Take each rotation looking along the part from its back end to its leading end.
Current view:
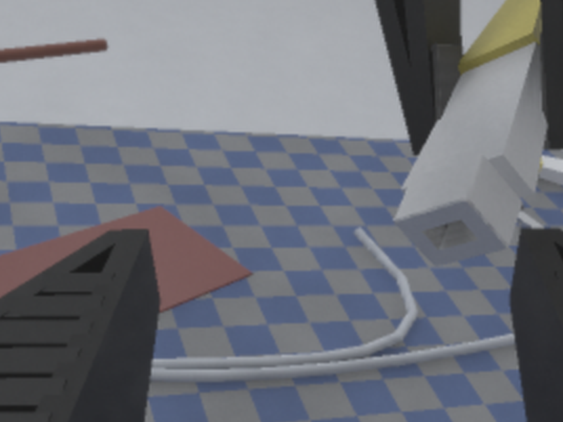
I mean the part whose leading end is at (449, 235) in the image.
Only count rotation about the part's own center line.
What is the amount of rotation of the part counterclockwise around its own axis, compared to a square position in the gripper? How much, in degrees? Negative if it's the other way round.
-20
